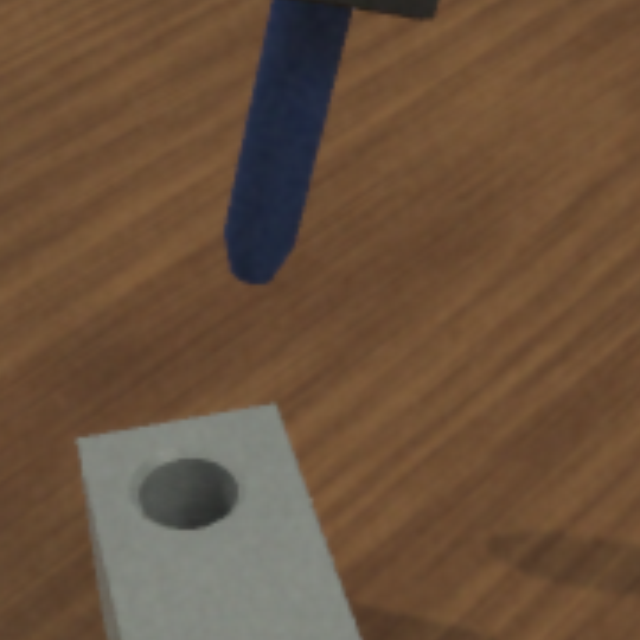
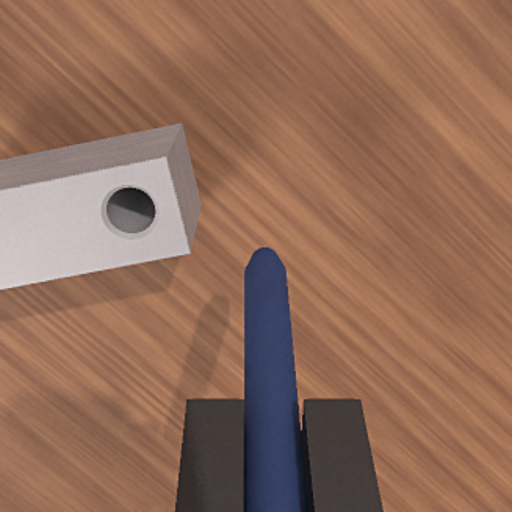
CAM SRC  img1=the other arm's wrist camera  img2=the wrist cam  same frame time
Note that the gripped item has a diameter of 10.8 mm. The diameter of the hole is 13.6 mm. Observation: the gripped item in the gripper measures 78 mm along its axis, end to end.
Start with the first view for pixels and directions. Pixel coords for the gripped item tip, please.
(251, 270)

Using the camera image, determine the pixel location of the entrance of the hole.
(188, 486)

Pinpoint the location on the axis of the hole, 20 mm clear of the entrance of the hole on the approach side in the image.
(179, 375)

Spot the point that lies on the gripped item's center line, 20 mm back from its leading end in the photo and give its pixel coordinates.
(276, 160)

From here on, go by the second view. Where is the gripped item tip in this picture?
(264, 257)

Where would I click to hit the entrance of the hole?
(130, 212)

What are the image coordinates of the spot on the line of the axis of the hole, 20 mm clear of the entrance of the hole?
(114, 242)

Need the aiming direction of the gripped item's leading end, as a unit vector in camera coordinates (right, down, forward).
[0.00, -0.44, 0.90]

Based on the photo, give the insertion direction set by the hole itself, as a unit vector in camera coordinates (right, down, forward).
[0.01, -0.25, 0.97]

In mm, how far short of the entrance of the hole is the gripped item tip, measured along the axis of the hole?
8.0 mm

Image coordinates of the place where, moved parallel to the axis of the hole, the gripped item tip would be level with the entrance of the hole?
(264, 245)

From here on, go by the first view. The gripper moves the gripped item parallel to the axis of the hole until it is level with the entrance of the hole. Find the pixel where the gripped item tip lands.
(253, 312)

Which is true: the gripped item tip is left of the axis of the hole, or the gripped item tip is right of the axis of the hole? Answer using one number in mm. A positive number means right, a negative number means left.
10.7

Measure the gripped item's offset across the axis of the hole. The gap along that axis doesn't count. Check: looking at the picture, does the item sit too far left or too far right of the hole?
Too far right

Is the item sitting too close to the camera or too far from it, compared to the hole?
Too far

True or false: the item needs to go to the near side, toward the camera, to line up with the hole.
True

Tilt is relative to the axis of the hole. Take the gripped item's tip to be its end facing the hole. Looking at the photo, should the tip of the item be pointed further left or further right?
It should be pointed further right.

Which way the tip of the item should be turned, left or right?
It should be turned to the right.
